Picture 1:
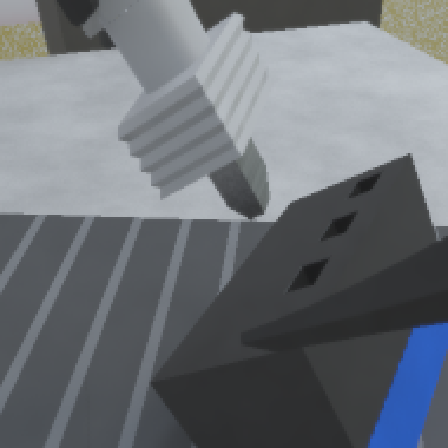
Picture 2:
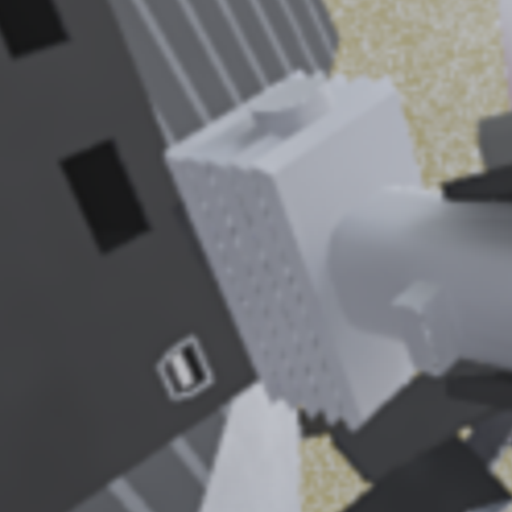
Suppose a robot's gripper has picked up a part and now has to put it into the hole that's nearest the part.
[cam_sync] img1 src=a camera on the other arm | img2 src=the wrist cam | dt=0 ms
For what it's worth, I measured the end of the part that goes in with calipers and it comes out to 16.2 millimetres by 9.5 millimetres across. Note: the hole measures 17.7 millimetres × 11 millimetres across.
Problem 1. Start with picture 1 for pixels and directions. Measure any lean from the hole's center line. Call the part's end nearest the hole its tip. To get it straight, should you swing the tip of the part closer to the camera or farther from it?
closer

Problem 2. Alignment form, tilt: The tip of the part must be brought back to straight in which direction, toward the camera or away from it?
The tip must be brought back 8° toward the camera.

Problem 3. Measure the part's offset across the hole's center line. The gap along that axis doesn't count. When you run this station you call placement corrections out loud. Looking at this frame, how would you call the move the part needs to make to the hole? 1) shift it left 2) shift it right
2

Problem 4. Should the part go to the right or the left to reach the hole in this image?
The right

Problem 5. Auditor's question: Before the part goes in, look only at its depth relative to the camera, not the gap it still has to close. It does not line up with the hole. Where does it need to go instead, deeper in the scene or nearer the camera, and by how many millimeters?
Deeper in the scene, 3.0 mm

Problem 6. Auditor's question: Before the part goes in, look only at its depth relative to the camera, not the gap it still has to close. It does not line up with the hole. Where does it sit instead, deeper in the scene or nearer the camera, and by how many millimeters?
Nearer the camera, 3.0 mm

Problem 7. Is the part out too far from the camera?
No

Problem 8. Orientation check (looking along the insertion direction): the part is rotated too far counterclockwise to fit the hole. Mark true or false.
True

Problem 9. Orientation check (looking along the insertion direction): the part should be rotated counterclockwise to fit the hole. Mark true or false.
False

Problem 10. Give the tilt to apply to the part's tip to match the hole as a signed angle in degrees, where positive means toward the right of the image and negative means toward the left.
-4°

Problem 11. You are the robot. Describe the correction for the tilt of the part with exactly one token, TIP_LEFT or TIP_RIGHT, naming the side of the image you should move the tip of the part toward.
TIP_LEFT

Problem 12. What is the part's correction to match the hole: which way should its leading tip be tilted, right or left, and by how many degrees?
Left, 4 degrees
